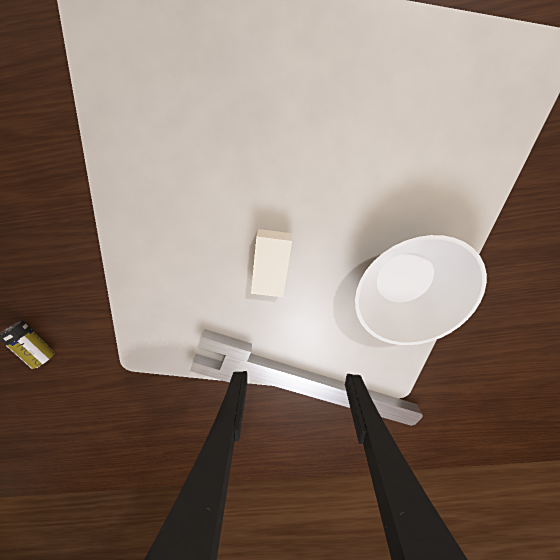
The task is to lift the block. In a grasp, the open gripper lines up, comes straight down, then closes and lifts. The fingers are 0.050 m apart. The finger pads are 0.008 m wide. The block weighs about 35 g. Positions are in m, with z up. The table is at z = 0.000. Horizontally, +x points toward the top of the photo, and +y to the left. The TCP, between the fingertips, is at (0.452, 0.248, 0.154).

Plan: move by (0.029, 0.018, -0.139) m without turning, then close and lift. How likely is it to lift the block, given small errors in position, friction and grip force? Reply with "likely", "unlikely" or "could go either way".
could go either way

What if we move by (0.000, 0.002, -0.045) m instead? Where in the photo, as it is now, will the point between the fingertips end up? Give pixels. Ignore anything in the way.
(290, 324)

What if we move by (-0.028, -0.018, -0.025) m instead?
(322, 379)

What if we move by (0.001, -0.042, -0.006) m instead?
(376, 367)

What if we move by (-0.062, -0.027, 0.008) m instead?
(339, 463)
